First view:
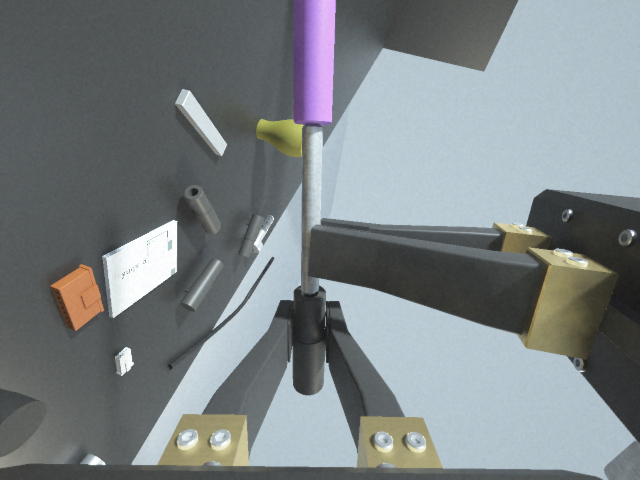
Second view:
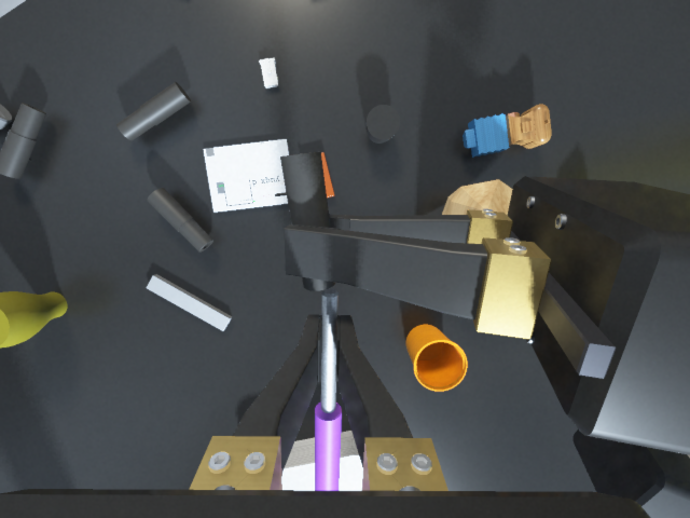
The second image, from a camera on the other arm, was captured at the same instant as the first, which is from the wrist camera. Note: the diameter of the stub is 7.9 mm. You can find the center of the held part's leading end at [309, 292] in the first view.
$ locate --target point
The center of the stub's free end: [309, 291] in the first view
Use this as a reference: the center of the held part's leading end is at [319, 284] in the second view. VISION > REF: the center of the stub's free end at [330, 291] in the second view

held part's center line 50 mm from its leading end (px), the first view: [308, 371]
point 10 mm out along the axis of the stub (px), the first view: [309, 311]
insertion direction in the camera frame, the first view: [0.02, -0.96, -0.28]
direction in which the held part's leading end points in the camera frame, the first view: [0.03, -0.91, -0.42]
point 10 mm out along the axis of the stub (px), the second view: [330, 271]
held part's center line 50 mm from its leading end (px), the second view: [303, 173]
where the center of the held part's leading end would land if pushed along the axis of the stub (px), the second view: [319, 289]
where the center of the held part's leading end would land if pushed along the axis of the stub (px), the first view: [309, 286]
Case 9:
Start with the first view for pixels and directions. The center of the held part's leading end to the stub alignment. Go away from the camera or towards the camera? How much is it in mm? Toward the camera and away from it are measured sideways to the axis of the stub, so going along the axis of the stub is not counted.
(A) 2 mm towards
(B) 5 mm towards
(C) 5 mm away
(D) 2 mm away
B
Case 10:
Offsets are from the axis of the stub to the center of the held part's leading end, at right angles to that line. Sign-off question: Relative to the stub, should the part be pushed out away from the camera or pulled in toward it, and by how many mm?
In toward the camera, 5 mm
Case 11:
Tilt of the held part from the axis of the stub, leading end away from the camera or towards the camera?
towards
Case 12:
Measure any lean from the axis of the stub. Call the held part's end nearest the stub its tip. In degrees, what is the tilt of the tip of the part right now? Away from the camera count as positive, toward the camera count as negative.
-8°
